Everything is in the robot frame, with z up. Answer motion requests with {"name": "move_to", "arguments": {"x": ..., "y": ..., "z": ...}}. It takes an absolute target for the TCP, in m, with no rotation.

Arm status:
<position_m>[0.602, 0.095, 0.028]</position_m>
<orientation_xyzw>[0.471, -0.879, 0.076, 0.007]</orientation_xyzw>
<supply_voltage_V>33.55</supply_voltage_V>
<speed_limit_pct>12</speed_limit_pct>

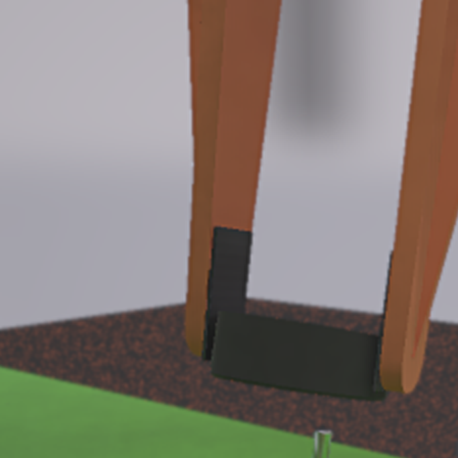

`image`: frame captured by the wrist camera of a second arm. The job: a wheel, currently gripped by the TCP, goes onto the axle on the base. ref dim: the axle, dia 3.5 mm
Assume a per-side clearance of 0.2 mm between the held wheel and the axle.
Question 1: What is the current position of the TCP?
[0.602, 0.095, 0.028]
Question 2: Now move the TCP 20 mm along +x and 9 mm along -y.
{"name": "move_to", "arguments": {"x": 0.622, "y": 0.086, "z": 0.028}}
